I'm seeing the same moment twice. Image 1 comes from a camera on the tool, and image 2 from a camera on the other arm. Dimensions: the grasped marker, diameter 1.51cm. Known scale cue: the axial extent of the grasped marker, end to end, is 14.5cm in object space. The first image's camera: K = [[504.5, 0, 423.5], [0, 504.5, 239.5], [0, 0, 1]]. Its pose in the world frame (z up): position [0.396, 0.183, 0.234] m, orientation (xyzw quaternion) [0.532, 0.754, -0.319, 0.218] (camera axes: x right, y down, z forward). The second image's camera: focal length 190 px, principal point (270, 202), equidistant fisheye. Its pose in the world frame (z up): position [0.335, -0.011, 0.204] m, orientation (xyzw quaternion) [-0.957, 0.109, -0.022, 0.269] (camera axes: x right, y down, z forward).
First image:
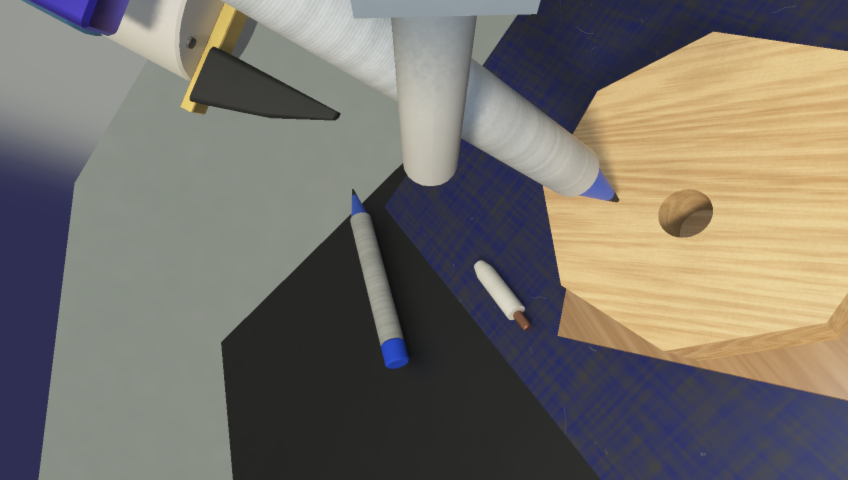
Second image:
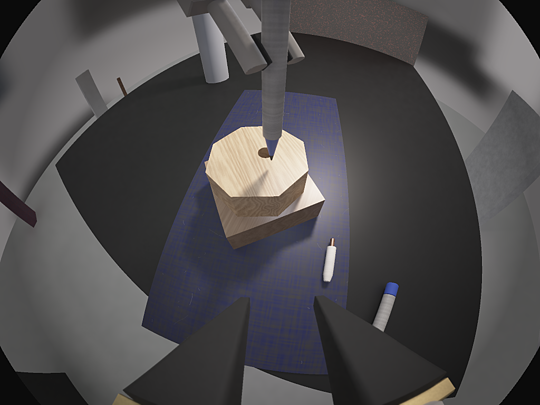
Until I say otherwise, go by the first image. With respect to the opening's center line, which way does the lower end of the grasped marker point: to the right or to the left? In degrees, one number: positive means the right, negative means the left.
1
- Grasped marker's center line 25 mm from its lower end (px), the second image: (272, 138)
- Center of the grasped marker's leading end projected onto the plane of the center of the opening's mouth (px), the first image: (626, 207)
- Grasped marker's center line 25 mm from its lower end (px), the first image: (580, 176)
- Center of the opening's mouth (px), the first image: (684, 213)
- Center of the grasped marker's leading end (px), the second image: (271, 159)
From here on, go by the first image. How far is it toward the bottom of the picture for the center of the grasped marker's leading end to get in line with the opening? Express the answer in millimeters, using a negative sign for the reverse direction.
7.0
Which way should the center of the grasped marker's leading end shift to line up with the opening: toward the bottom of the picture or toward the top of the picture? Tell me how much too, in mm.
Down, 7.0 mm
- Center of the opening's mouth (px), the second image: (265, 152)
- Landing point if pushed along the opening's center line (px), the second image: (271, 165)
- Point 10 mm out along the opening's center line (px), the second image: (265, 144)
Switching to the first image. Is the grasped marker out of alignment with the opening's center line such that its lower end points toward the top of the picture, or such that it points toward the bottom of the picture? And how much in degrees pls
Up, 1°
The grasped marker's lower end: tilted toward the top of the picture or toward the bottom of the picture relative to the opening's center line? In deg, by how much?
Up, 1°
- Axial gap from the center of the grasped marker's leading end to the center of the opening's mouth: 7.6 mm
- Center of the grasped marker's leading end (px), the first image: (617, 200)
